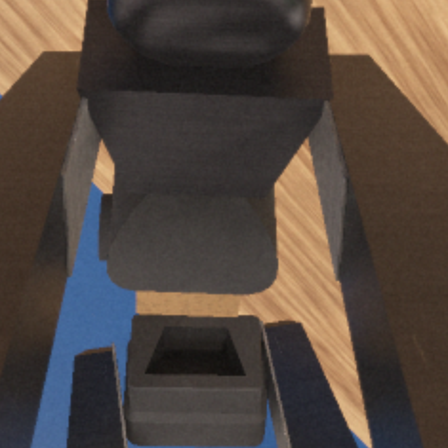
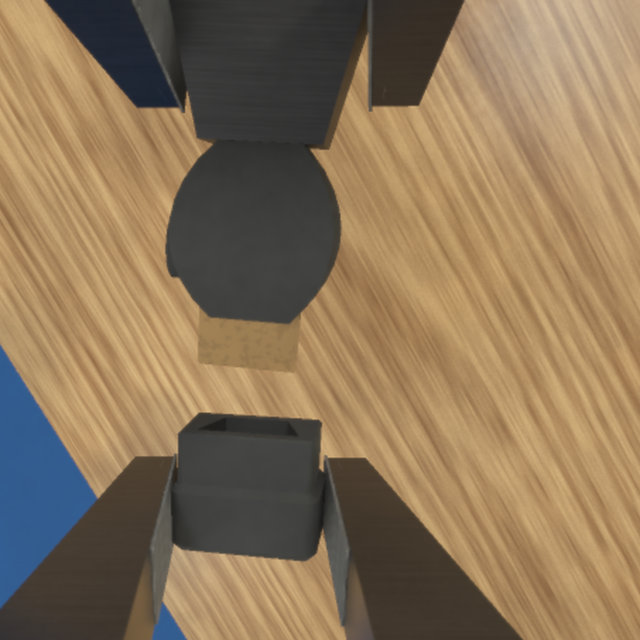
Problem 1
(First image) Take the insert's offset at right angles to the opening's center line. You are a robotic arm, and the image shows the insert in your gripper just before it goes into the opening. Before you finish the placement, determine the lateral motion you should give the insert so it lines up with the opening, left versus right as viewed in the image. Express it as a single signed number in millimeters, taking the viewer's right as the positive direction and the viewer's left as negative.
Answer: +1.5 mm
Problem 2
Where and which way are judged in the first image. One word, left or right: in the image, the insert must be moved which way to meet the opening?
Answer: right
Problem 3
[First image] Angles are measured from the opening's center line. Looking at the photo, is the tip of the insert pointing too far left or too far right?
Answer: It's pointing too far left.
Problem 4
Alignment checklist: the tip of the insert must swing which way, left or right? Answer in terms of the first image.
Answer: right
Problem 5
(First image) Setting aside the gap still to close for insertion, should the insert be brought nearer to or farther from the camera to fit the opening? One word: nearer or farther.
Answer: nearer
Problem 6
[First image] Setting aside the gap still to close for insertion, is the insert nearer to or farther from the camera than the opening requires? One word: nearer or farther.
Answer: farther
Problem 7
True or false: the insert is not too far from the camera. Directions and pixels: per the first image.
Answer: False
